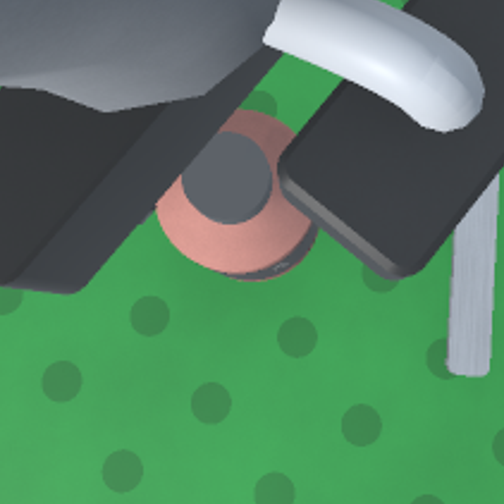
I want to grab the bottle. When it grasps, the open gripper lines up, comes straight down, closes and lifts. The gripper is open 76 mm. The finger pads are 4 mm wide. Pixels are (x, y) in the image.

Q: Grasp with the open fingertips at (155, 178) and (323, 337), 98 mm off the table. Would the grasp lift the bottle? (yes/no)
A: no
